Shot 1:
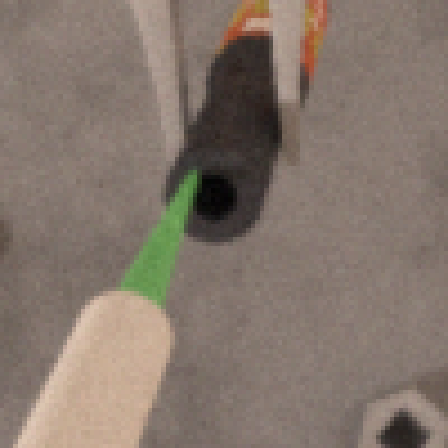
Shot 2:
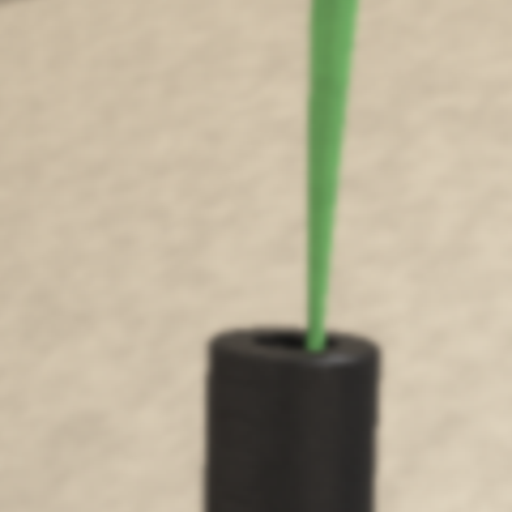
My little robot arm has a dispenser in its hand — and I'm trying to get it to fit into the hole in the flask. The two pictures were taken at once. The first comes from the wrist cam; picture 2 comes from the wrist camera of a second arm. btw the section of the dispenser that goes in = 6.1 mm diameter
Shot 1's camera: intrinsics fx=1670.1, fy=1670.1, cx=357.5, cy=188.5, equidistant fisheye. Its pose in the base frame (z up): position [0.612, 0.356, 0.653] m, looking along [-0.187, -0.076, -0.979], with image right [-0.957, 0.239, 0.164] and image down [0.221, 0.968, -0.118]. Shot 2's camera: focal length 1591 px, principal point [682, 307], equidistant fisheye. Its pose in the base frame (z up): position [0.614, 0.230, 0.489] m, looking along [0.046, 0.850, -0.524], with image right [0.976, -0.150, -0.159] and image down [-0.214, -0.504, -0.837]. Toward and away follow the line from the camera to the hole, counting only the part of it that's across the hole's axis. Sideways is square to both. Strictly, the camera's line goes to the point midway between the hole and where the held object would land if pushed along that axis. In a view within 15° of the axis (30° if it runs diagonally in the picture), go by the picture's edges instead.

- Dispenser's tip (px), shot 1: [193, 175]
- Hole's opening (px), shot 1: [213, 197]
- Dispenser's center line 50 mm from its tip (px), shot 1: [132, 317]
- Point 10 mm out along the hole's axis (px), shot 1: [203, 221]
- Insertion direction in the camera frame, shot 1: [0.04, -0.31, 0.95]
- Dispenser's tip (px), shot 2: [314, 349]
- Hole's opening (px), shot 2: [294, 341]
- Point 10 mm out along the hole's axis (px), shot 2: [301, 212]
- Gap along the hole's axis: 0.2 mm
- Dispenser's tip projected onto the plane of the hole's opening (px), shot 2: [314, 351]
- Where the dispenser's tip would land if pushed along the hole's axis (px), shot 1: [193, 174]
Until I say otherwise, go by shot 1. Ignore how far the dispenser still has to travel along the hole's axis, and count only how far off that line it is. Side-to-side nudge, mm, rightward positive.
3.6 mm
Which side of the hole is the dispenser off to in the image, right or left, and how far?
Left, 3.6 mm
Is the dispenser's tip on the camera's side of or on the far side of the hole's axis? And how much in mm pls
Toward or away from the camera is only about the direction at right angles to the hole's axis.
Camera's side, 1.9 mm
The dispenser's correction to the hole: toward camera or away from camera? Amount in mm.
Away from camera, 1.9 mm.
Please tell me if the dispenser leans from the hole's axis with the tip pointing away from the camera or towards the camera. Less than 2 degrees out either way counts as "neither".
neither
